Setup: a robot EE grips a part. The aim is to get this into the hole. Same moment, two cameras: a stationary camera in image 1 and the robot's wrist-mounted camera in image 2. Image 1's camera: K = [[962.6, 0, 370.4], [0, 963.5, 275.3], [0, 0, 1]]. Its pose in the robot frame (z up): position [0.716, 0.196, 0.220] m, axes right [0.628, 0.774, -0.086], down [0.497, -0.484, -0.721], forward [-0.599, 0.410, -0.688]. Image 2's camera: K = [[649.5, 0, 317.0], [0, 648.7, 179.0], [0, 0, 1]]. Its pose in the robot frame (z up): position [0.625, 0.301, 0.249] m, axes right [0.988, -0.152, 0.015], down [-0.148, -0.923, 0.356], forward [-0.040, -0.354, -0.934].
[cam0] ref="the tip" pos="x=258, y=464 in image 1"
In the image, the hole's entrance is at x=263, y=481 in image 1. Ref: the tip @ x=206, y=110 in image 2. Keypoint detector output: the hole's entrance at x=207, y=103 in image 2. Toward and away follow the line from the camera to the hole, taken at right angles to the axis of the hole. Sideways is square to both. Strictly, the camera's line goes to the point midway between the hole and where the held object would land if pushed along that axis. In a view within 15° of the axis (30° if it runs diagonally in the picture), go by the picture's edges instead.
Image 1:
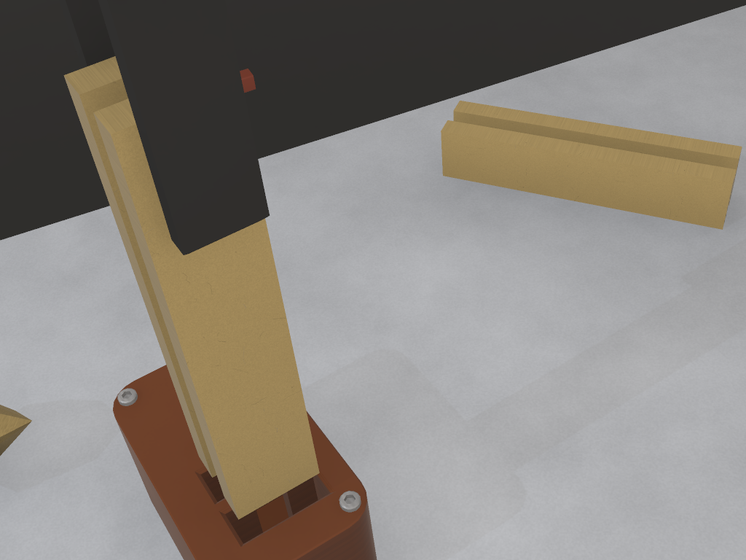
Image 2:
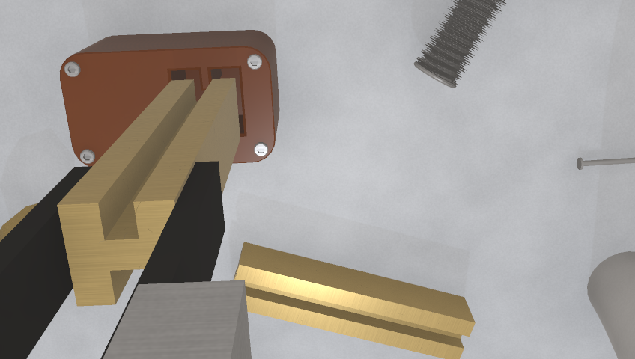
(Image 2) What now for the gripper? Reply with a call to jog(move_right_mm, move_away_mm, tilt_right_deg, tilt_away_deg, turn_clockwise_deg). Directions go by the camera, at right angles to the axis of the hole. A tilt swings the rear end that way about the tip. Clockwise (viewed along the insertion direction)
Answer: jog(-0.8, 0.1, 0, 0, 0)
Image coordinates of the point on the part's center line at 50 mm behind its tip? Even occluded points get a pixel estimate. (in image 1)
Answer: x=218, y=324
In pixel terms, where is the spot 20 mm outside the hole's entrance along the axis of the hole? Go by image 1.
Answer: x=250, y=432
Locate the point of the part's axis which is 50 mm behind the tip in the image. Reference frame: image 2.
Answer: x=180, y=155
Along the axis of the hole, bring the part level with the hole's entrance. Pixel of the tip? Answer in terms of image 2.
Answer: x=209, y=104
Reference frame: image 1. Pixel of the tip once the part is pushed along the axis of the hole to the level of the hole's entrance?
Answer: x=263, y=484
